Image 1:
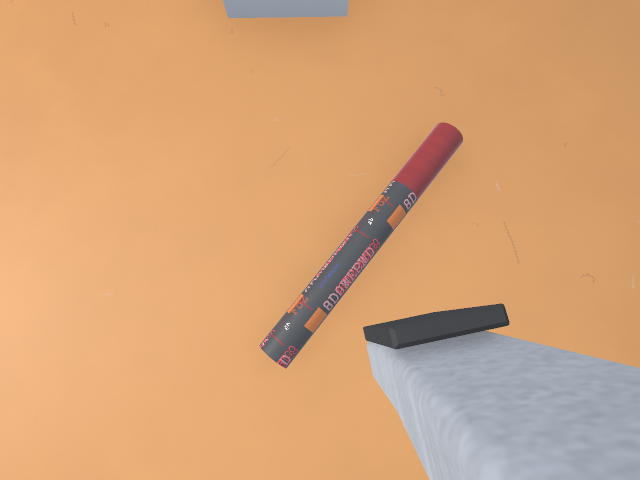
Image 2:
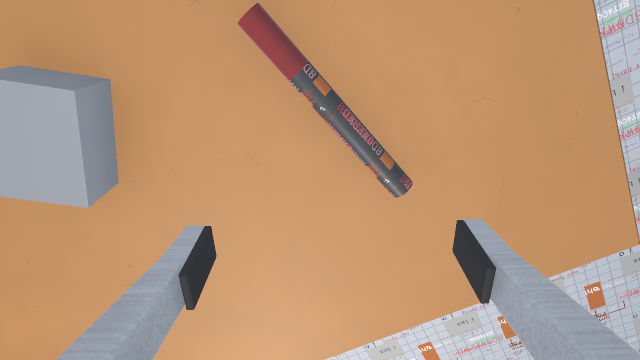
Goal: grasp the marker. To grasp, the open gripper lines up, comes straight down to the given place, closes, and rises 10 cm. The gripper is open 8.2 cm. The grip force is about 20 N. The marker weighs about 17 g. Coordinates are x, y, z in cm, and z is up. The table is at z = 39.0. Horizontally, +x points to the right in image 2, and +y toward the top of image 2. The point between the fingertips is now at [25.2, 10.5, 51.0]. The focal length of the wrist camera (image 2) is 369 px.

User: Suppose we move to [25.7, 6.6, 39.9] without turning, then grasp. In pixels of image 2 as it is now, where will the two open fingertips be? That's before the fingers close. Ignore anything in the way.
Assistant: [271, 194] and [396, 191]

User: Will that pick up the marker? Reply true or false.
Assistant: false

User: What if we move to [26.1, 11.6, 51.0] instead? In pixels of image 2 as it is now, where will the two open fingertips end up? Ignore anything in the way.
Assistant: [237, 213] and [486, 207]

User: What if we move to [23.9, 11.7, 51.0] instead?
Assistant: [171, 211] and [420, 205]

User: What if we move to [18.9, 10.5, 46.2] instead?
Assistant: [104, 182] and [282, 177]

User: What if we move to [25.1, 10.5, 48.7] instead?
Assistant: [226, 209] and [432, 204]

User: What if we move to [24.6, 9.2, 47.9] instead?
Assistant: [222, 225] and [412, 220]

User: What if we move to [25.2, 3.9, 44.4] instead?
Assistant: [257, 271] and [399, 268]
